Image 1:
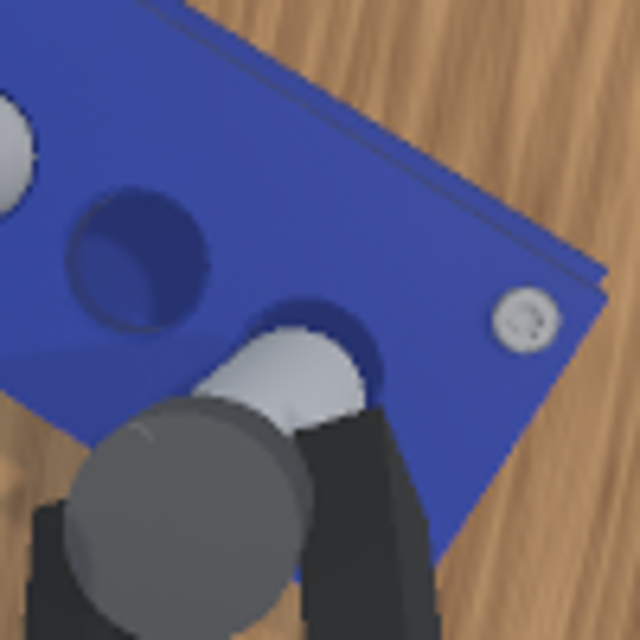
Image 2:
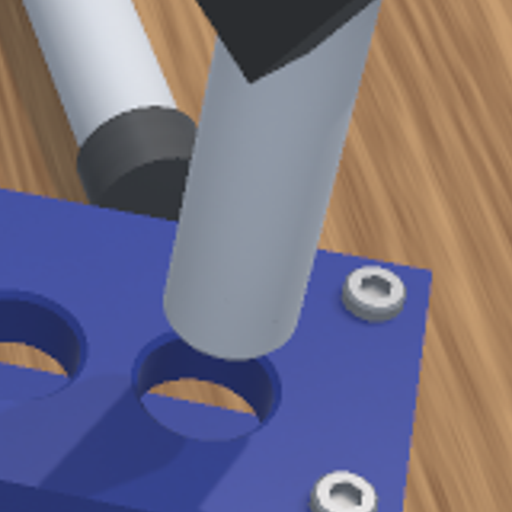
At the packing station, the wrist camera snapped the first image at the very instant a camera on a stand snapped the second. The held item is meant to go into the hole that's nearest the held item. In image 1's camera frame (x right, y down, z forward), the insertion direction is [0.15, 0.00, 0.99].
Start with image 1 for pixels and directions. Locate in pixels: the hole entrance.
(304, 375)
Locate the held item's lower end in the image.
(294, 398)
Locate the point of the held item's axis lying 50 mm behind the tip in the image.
(211, 495)
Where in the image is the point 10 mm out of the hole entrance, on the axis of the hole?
(291, 389)
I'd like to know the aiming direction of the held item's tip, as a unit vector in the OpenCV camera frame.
[0.14, 0.01, 0.99]
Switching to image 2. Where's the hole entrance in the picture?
(206, 383)
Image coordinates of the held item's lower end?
(228, 314)
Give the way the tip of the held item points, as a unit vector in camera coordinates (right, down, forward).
[0.03, 0.67, 0.74]
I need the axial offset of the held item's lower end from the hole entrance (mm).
11.1 mm
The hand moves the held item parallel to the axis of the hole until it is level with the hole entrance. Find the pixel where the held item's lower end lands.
(212, 387)
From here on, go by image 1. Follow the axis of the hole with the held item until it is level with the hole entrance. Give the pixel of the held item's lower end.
(308, 382)
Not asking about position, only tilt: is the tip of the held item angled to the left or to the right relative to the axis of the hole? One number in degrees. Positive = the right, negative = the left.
-1
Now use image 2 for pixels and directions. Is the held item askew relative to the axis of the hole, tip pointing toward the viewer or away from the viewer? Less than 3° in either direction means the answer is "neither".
neither
